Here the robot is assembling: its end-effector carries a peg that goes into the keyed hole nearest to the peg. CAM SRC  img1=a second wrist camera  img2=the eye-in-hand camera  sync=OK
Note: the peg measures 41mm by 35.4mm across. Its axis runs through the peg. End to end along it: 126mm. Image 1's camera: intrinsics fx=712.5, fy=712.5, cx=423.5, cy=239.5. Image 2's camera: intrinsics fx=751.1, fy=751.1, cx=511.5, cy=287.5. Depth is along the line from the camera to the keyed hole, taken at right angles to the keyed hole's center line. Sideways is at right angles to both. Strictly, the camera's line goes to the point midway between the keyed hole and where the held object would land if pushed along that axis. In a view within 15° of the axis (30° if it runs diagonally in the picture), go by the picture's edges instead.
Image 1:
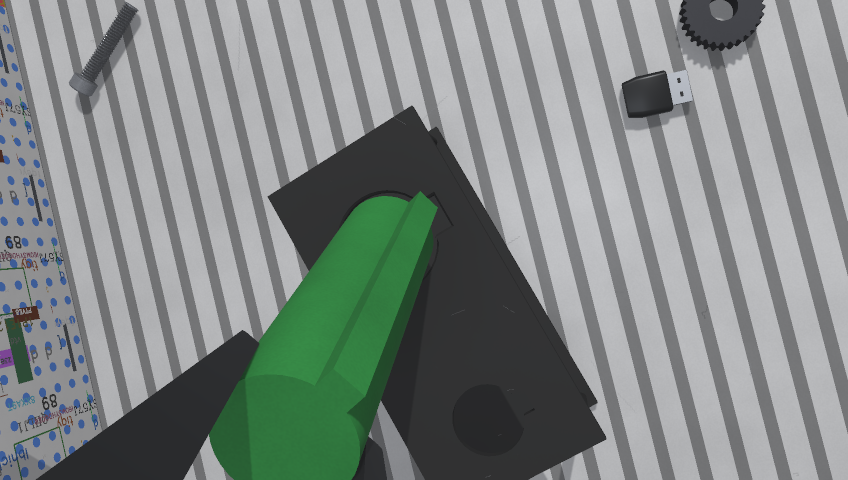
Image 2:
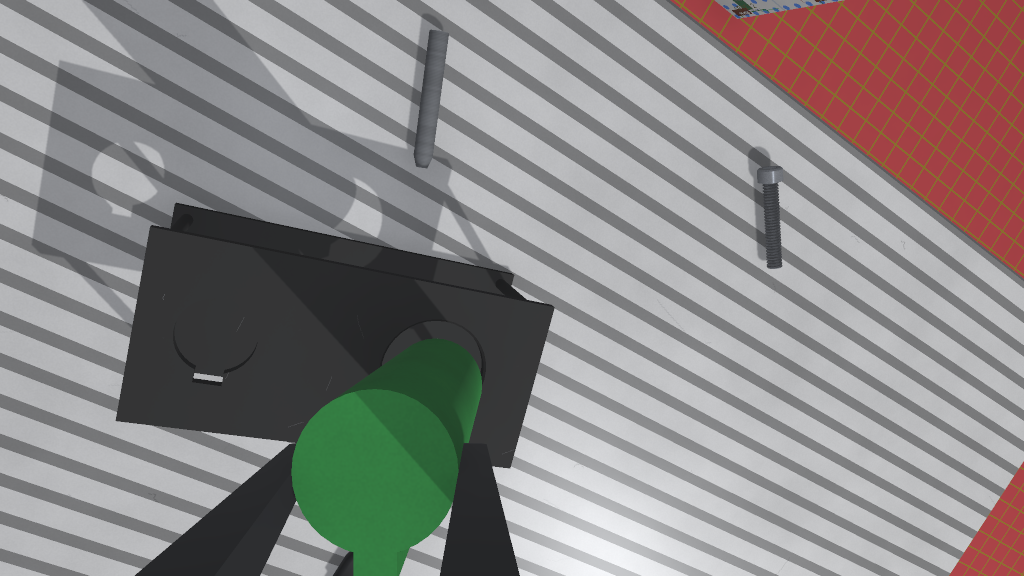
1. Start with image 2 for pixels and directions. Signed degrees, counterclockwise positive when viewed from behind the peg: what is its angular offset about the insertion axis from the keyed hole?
+13
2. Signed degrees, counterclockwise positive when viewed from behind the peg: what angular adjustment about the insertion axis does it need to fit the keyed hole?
-13
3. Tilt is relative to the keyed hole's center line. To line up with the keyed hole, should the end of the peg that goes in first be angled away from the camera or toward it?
toward
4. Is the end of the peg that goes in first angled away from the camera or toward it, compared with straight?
away
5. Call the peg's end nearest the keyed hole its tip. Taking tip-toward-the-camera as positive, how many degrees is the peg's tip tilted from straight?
-19 degrees
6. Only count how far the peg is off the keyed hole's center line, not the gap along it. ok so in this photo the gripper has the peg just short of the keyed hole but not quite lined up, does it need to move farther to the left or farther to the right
farther to the right
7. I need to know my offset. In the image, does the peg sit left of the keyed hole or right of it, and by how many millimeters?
Left of it, 2 mm
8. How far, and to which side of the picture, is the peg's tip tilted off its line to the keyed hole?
9° to the right
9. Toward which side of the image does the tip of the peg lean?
Right
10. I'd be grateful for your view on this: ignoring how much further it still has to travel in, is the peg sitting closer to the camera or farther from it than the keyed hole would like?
farther
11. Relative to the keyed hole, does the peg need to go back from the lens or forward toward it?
Forward toward the lens, 2 mm.
